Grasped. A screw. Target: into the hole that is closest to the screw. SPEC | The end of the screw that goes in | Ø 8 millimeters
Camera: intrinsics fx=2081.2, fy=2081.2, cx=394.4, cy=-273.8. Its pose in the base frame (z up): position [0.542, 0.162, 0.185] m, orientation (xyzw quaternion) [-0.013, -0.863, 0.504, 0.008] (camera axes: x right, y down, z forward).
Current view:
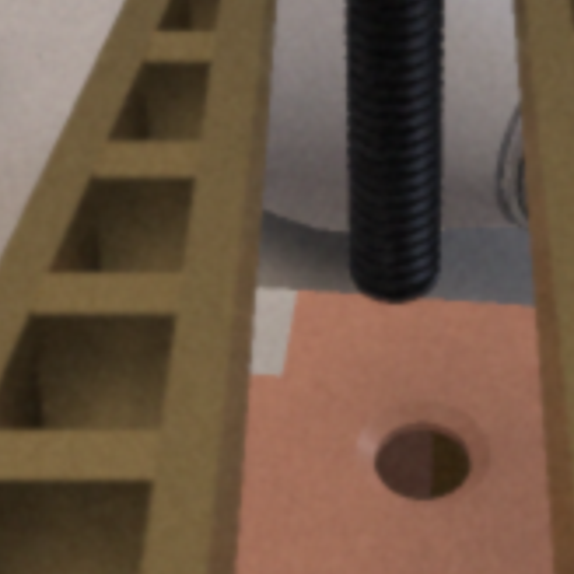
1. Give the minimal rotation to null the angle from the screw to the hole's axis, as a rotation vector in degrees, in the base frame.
[0, 0, 0]
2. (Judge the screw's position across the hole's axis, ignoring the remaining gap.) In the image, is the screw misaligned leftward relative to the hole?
Yes
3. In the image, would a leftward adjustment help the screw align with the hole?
No
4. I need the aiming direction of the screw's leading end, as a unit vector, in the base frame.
[0.00, 0.00, -1.00]
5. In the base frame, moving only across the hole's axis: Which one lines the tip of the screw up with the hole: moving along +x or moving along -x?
-x
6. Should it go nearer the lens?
No
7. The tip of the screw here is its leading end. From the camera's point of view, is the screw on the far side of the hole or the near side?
The near side
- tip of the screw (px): (394, 273)
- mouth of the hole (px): (422, 452)
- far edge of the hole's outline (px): (422, 414)
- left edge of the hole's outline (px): (374, 452)
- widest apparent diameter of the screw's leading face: 89 px
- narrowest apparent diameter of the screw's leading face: 64 px
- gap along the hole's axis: 23.7 mm
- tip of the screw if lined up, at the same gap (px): (424, 260)
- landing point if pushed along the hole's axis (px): (394, 466)
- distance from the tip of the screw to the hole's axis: 3.1 mm
